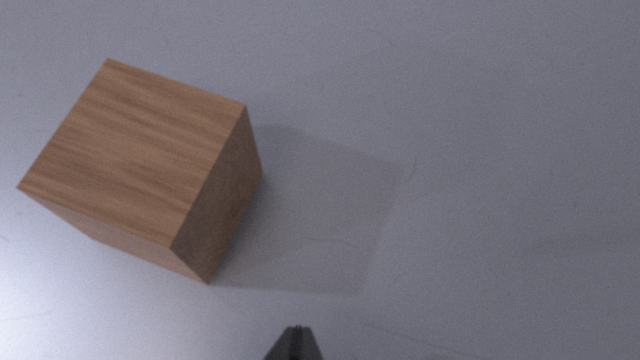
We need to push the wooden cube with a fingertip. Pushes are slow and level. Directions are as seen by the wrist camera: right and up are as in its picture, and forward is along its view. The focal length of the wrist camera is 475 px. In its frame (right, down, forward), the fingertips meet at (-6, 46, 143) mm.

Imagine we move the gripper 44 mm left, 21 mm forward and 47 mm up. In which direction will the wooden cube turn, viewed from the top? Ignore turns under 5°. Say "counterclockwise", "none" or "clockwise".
none
